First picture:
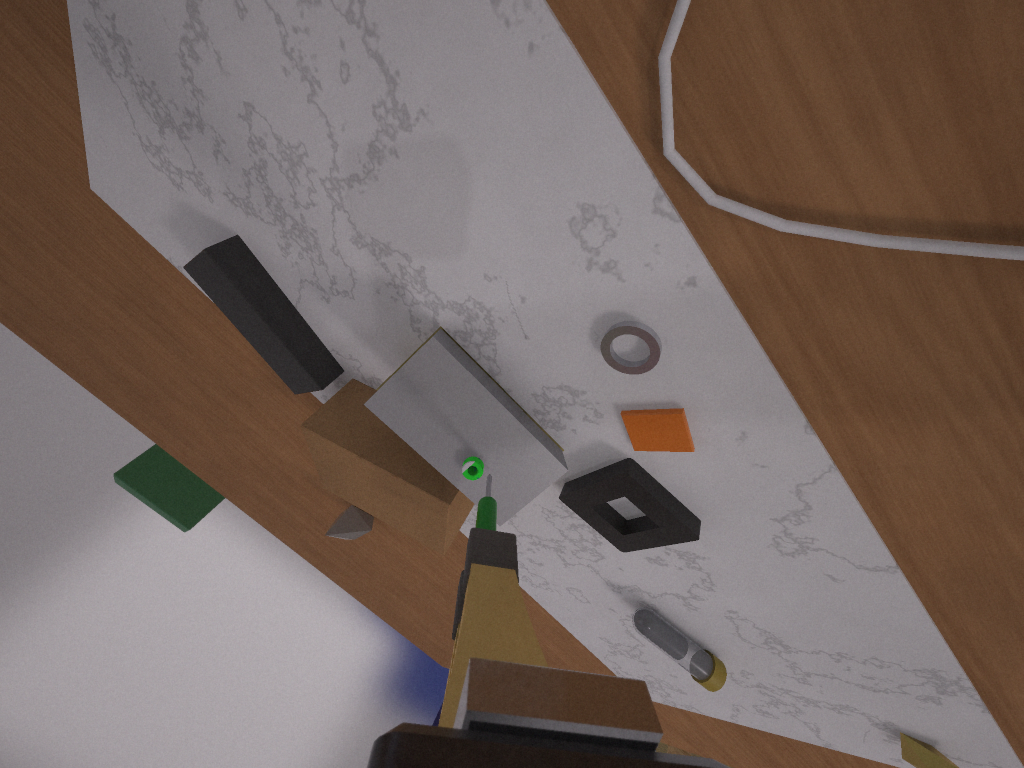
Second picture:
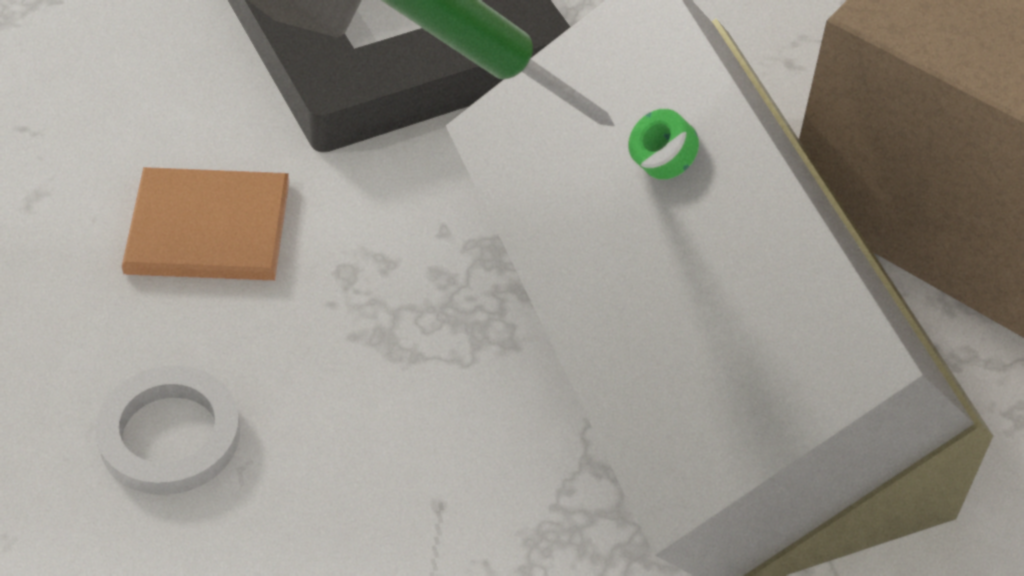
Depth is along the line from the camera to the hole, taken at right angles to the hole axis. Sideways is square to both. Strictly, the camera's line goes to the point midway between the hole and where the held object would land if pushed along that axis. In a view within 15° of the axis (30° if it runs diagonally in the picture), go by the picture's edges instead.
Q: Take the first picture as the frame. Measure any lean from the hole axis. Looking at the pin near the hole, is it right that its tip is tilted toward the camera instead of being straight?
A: No

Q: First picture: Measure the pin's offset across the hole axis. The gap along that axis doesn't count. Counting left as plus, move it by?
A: 8.4 mm
